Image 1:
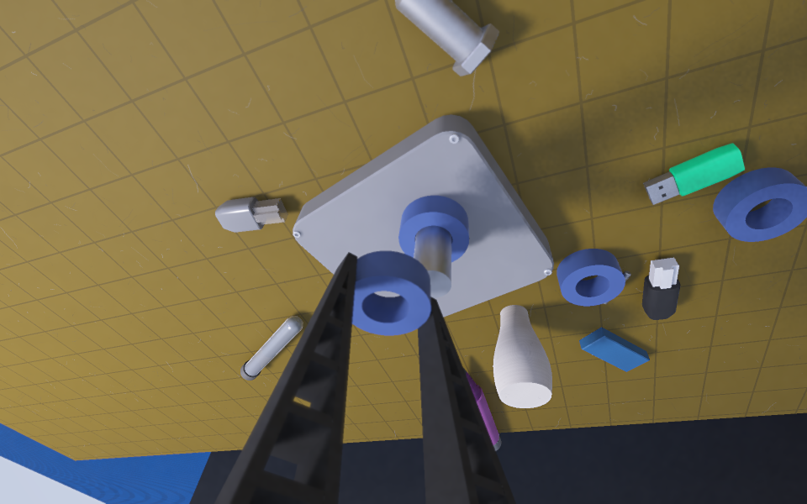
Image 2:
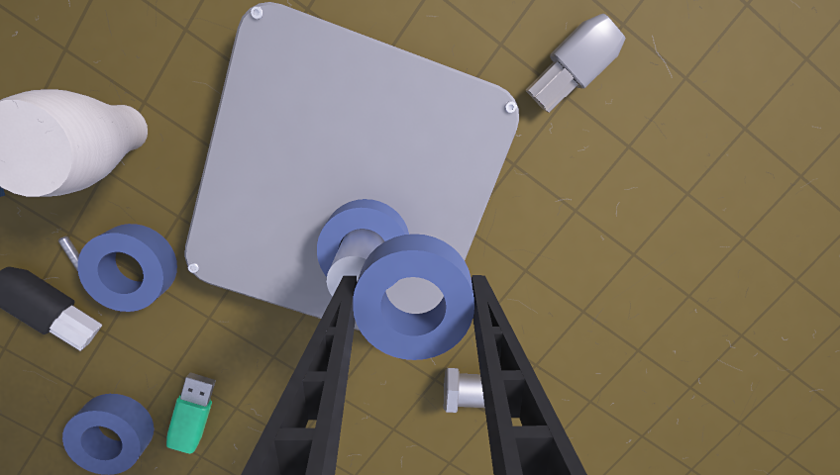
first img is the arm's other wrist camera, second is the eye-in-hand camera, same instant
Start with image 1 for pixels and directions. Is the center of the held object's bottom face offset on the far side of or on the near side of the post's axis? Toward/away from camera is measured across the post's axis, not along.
near side
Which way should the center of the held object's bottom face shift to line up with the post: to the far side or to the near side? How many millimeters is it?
far side, 8.2 mm
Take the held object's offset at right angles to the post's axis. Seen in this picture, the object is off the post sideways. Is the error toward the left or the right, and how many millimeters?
Toward the left, 17.7 mm
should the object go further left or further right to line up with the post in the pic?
further right
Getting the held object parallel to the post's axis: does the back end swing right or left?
left
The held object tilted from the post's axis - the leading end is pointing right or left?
left
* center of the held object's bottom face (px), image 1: (388, 281)
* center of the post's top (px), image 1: (431, 284)
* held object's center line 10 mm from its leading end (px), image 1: (386, 300)
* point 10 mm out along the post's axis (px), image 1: (430, 302)
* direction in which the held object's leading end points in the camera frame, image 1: [0.05, -0.65, 0.75]
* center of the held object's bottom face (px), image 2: (415, 286)
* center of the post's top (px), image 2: (353, 281)
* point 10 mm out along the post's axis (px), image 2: (350, 294)
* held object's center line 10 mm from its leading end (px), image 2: (413, 301)
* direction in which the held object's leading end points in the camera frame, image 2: [0.01, -0.34, 0.94]
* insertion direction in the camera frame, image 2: [-0.02, -0.30, 0.95]
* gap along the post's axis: 8.7 mm
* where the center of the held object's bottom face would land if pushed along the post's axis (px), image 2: (415, 276)
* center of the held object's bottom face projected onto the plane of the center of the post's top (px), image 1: (390, 266)
